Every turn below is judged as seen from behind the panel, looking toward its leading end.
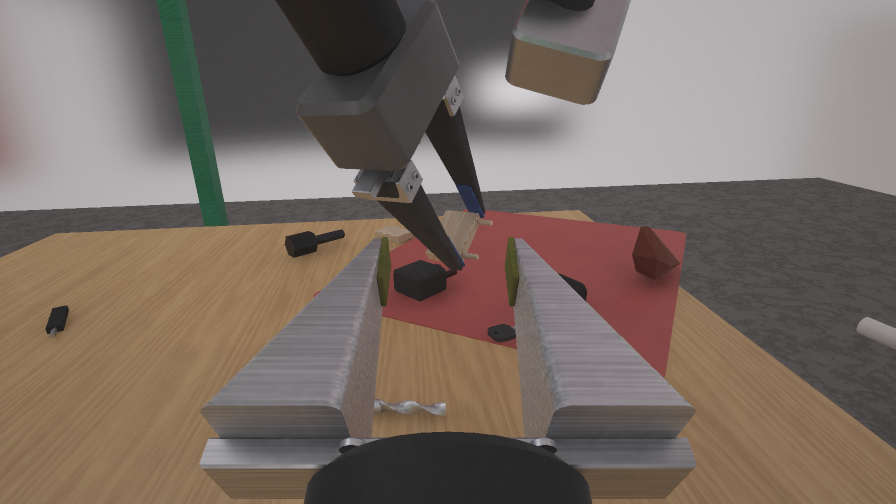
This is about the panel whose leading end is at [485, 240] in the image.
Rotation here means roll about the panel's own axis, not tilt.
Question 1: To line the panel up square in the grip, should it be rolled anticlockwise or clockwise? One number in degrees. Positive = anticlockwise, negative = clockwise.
-2
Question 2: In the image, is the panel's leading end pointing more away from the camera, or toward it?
toward
